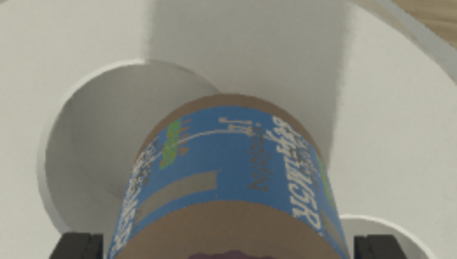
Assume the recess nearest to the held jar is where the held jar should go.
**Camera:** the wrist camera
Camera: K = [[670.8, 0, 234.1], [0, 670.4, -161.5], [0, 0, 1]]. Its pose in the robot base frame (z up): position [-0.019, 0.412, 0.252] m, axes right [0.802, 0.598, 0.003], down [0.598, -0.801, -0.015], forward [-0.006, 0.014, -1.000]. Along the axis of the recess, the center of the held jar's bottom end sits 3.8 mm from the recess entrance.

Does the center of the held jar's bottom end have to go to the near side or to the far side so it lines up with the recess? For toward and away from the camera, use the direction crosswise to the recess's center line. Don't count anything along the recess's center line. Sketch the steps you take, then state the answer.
Leading end at x=229, y=188, recess at x=142, y=165
Gap along the axis ≈ 3.8 mm
Pushed straight in, it lands at x=229, y=181
Its miss has a component of 3.3 px to the far side
Scale that way ≈ 3.43 px/mm
Offset = 3.3 / 3.43 = 1.0 mm
Answer: near side
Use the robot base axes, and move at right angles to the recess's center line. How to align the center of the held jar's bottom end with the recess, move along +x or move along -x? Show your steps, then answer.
Move right ≈ -25.7 mm, along [0.88, 0.48, 0.00]
Move to the far side ≈ -1.0 mm, along [0.48, -0.88, 0.00]
x: -25.7 × 0.88 + -1.0 × 0.48 = -23.1 mm
Answer: -x
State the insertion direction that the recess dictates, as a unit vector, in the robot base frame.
[0.00, 0.00, -1.00]
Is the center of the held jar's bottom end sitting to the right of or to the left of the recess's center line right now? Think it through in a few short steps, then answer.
Leading end at x=229, y=188, recess at x=142, y=165
Gap along the axis ≈ 3.8 mm
Pushed straight in, it lands at x=229, y=181
Its miss has a component of 87.8 px right
Scale that way ≈ 3.41 px/mm
Offset = 87.8 / 3.41 = 25.7 mm
Answer: right
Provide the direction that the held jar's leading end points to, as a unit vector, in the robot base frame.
[-0.02, 0.03, -1.00]
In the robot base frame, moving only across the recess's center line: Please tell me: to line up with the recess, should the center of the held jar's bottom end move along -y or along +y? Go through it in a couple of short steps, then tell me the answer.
Move right ≈ -25.7 mm, along [0.88, 0.48, 0.00]
Move to the far side ≈ -1.0 mm, along [0.48, -0.88, 0.00]
y: -25.7 × 0.48 + -1.0 × -0.88 = -11.5 mm
Answer: -y
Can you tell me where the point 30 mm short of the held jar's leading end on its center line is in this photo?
x=228, y=255
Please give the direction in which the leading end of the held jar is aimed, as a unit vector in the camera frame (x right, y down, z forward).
[0.00, -0.03, 1.00]
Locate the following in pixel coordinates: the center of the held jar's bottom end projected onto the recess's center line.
x=141, y=172
